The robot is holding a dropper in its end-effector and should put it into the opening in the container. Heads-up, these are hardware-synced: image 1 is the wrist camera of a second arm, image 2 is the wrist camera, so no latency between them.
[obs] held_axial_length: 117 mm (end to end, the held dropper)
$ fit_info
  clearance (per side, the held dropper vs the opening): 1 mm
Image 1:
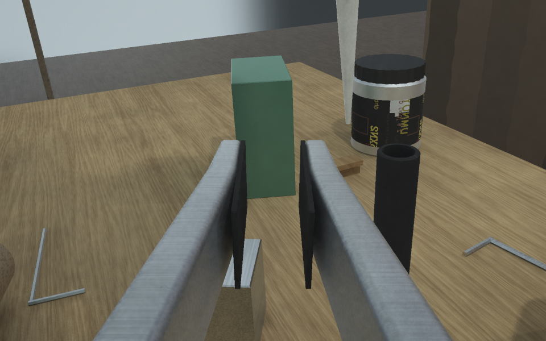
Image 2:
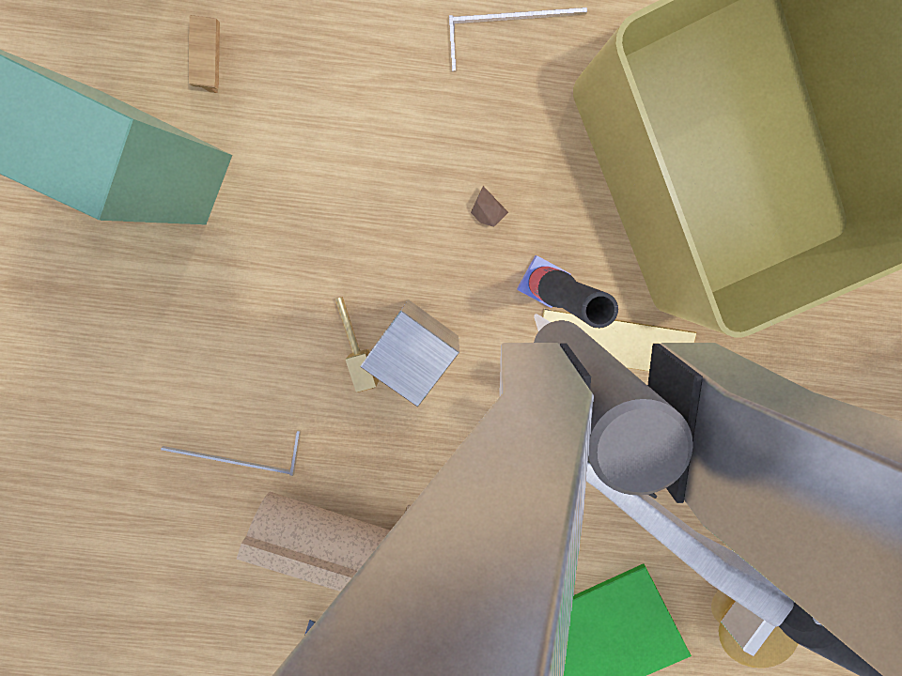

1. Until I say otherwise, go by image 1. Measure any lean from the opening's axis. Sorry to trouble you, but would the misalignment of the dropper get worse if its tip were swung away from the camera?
No
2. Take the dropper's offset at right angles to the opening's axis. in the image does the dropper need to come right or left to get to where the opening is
right
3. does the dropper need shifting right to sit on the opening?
yes
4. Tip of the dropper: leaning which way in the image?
Right
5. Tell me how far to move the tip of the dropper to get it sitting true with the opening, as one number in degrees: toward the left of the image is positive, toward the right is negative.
2°
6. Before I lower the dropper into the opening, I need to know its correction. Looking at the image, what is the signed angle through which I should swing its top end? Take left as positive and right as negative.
-2°
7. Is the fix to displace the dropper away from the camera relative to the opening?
No
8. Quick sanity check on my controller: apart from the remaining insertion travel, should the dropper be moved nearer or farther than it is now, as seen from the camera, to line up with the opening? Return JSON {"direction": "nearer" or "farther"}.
{"direction": "nearer"}
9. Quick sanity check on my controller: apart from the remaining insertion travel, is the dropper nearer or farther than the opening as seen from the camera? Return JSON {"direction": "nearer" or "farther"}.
{"direction": "farther"}
